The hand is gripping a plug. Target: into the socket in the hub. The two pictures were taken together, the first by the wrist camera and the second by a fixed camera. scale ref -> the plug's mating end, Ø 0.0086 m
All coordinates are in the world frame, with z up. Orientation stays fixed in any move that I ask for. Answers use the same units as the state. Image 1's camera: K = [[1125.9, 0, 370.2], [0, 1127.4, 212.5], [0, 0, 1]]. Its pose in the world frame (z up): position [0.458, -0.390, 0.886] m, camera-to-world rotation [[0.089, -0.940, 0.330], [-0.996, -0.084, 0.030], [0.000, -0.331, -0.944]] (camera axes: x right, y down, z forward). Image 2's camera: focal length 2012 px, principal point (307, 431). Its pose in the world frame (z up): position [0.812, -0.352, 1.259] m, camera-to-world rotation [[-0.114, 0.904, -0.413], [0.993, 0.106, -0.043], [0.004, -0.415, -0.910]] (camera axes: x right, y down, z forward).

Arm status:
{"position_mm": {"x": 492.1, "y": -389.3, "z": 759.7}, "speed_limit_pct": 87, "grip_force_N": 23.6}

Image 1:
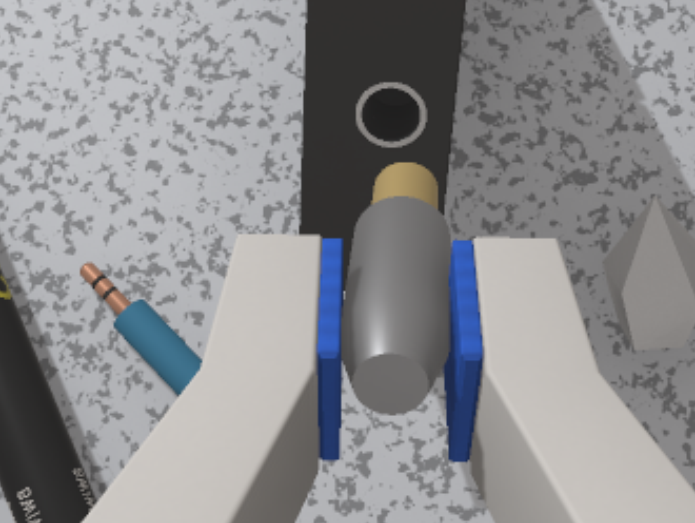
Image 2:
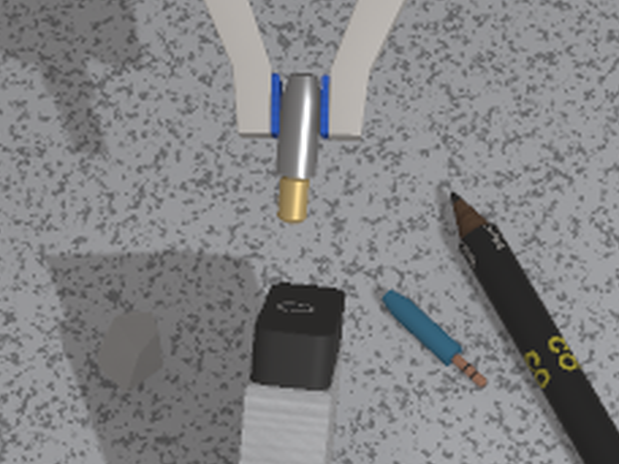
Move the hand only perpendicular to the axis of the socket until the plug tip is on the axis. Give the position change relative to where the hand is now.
{"x": -1.2, "y": 3.3, "z": -1.3}
